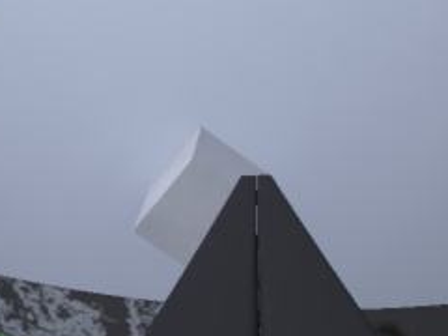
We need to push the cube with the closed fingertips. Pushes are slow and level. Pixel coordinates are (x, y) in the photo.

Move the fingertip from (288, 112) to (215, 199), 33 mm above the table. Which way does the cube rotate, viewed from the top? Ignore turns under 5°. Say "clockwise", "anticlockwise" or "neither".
neither
